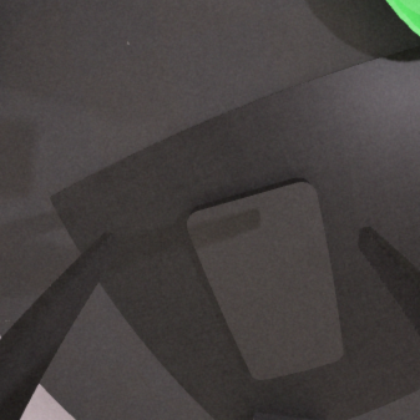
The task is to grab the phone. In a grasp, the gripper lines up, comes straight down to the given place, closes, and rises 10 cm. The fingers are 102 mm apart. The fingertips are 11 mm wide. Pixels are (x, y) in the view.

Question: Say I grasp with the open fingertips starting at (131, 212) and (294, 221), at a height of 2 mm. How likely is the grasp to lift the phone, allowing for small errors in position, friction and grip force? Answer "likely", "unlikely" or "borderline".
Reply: unlikely
